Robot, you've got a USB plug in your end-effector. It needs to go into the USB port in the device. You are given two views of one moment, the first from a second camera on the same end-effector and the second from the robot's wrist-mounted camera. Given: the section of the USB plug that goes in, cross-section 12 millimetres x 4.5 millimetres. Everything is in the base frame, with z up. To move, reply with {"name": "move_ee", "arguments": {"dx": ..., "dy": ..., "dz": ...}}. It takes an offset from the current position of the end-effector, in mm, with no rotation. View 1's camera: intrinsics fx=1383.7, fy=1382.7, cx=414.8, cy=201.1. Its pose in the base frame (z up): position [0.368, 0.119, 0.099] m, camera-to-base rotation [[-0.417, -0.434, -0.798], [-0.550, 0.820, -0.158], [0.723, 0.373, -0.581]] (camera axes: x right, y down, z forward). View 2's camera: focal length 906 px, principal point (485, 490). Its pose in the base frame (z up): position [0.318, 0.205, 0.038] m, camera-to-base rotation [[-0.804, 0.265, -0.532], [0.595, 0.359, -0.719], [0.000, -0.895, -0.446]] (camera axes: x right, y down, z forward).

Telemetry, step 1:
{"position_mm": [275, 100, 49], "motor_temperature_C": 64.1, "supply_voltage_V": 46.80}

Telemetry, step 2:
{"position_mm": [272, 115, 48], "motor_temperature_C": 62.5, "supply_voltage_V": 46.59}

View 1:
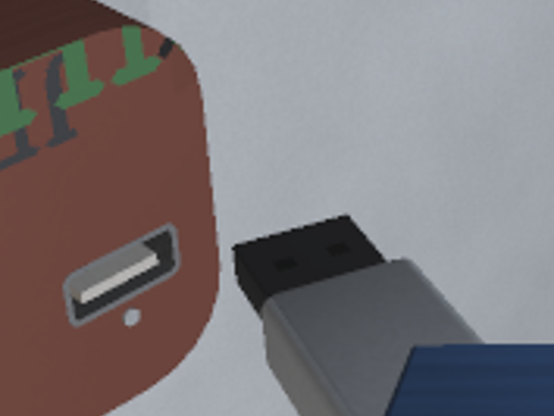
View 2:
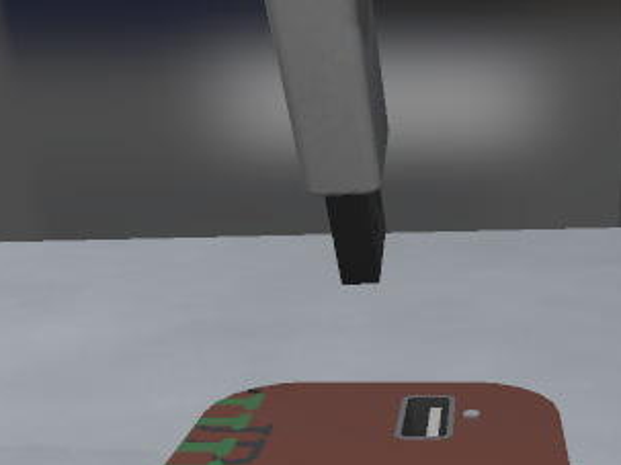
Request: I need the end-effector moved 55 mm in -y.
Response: {"name": "move_ee", "arguments": {"dx": 0, "dy": -55, "dz": 0}}
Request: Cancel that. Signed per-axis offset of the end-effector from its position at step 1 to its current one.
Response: [-3, 15, -1]
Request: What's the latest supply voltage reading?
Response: 46.59 V
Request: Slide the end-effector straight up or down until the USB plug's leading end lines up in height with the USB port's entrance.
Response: {"name": "move_ee", "arguments": {"dx": 0, "dy": 0, "dz": -17}}
